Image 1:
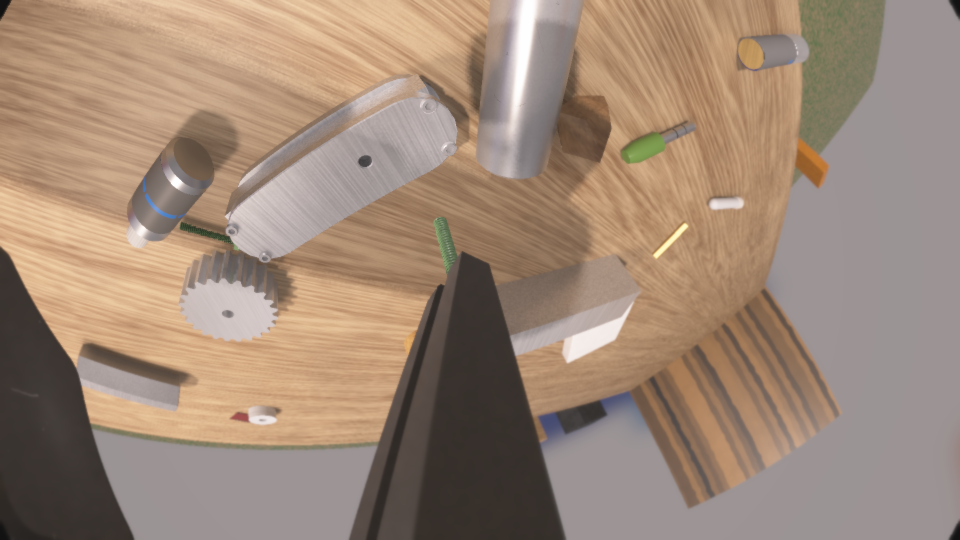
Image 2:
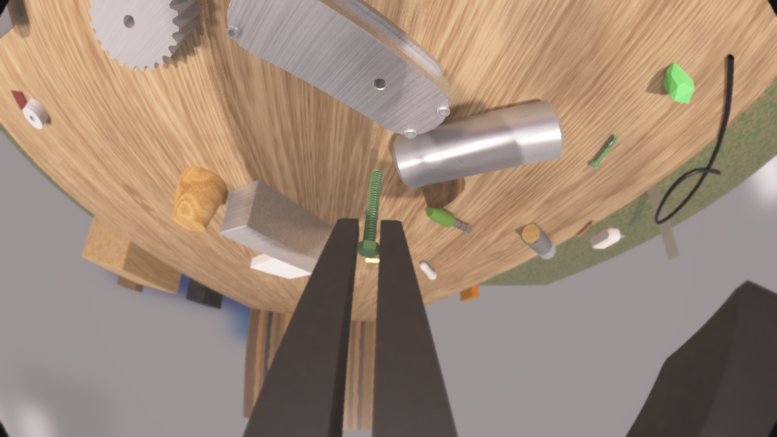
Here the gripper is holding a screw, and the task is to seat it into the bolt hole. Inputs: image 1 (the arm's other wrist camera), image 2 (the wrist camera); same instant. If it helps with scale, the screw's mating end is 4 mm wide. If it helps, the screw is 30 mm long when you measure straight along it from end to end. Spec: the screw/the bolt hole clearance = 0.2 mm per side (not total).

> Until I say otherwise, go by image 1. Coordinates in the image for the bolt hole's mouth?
[365, 161]
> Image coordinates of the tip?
[440, 221]
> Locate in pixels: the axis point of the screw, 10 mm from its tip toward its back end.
[447, 246]
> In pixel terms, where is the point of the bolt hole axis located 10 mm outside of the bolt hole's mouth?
[368, 179]
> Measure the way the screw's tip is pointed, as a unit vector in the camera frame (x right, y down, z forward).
[-0.26, -0.76, 0.59]
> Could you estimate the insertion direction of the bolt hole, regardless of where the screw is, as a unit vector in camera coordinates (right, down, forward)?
[-0.35, -0.75, 0.57]
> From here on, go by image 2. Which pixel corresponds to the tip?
[376, 172]
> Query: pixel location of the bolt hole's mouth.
[379, 84]
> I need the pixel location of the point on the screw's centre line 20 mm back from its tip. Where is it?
[371, 223]
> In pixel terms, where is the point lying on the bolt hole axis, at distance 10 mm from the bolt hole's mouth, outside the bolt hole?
[378, 102]
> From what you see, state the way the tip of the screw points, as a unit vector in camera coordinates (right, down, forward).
[0.07, -0.86, 0.50]
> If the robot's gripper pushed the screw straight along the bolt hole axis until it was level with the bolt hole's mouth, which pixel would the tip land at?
[379, 124]
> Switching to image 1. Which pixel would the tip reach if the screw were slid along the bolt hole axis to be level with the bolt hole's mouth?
[421, 175]
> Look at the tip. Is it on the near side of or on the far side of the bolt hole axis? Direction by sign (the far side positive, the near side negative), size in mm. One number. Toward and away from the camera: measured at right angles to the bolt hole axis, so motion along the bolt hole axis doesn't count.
11.7
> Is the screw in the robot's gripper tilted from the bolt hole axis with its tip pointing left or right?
right
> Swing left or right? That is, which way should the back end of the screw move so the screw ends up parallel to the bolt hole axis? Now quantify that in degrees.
5° right
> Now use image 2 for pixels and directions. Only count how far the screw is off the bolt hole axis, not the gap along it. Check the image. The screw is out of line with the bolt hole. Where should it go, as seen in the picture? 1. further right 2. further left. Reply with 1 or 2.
2
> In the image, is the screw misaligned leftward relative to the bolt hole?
No
